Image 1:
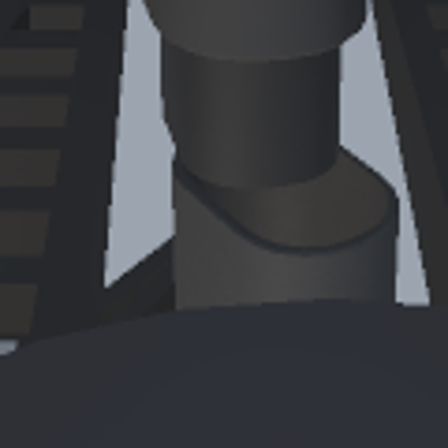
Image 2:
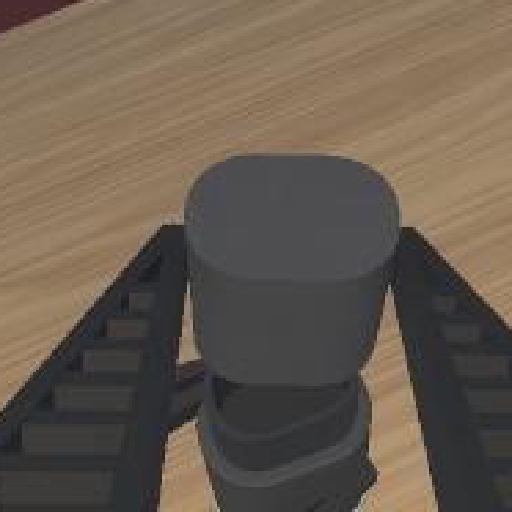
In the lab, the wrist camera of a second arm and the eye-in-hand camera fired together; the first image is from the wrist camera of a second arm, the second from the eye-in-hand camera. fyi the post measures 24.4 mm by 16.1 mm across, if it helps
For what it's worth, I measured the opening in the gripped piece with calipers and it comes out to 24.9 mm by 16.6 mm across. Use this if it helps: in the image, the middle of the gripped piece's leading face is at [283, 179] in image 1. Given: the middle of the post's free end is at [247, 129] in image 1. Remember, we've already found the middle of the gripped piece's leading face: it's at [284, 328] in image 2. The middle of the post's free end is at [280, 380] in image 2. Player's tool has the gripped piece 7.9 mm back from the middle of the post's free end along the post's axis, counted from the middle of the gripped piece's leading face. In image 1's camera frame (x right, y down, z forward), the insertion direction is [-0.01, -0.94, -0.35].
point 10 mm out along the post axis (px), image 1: [248, 213]
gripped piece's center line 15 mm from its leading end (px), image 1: [282, 291]
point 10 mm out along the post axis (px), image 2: [278, 354]
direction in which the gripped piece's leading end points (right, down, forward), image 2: [-0.04, 0.52, 0.85]
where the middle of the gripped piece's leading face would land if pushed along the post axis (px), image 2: [286, 349]
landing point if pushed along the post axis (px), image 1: [283, 112]
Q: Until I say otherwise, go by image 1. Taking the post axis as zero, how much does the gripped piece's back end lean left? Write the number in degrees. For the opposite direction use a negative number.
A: 0.2
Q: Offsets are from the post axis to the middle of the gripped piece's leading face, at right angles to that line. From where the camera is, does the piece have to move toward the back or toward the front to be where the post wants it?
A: front
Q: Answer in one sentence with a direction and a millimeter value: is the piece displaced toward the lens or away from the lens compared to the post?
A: It is displaced 3.7 mm away from the lens.
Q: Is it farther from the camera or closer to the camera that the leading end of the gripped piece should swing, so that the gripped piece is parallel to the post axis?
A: farther
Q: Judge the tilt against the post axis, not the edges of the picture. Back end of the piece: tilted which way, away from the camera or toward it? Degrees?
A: Away from the camera, 4.5°
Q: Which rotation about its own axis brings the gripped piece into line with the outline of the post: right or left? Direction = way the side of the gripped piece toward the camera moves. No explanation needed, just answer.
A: left
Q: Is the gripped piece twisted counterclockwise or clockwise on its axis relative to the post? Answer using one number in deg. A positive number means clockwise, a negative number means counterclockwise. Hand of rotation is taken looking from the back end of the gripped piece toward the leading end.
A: 21.0
